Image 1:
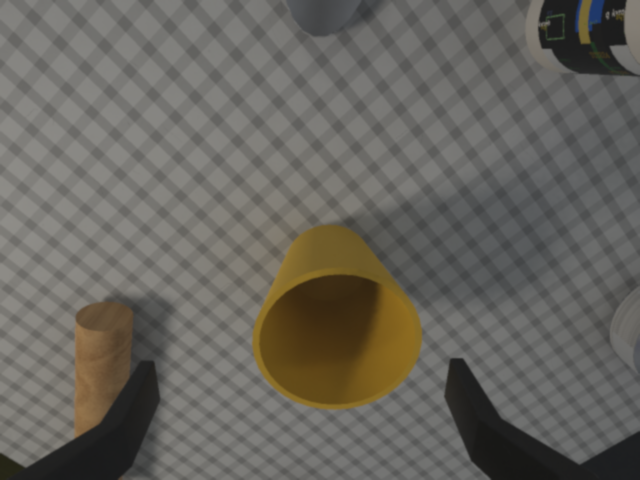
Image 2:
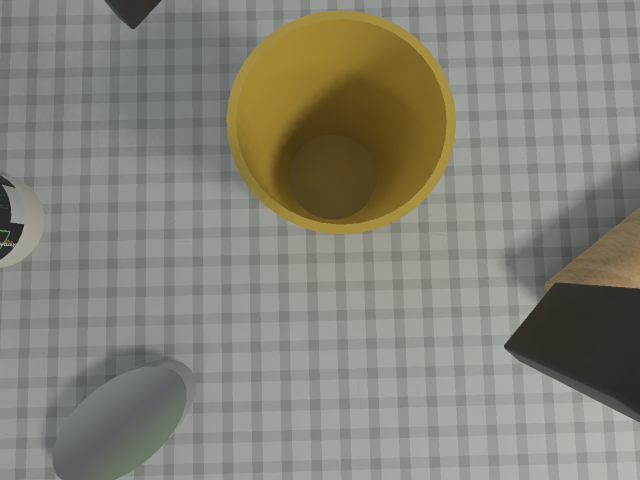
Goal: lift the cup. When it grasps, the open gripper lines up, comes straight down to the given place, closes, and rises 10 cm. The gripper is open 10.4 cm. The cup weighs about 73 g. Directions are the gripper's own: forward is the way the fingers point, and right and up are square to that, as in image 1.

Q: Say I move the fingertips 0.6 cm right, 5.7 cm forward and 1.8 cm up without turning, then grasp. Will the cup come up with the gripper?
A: No.

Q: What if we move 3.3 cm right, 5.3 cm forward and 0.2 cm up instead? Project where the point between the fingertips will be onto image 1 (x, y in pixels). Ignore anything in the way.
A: (374, 299)

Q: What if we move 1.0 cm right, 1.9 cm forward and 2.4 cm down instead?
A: (328, 393)

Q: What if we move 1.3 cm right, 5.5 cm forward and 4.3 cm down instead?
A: (330, 374)

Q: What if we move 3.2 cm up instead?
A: (304, 302)

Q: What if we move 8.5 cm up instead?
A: (304, 140)

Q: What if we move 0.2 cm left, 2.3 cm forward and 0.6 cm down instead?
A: (300, 354)

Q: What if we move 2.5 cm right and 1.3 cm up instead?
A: (376, 348)
